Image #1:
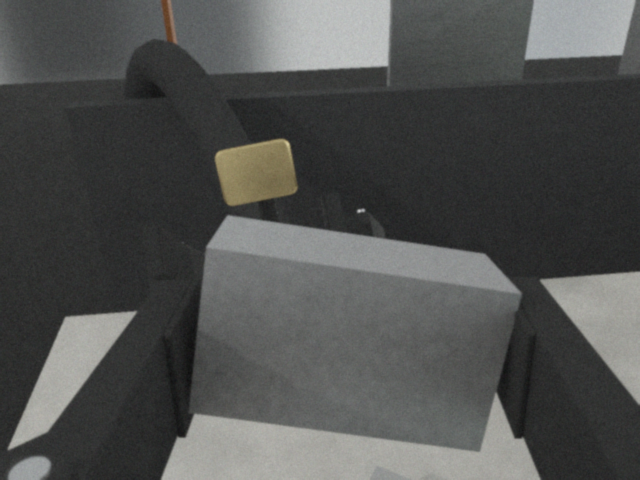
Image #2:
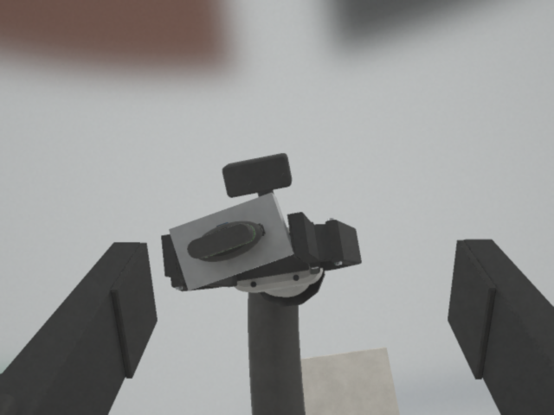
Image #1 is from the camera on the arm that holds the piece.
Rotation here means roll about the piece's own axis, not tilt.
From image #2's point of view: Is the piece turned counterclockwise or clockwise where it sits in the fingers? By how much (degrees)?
counterclockwise, 10°

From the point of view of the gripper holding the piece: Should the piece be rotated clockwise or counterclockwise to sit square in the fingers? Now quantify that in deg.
counterclockwise, 10°

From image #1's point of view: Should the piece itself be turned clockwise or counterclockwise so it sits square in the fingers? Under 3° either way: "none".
counterclockwise

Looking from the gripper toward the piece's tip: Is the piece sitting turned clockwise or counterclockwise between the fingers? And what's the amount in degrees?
clockwise, 10°
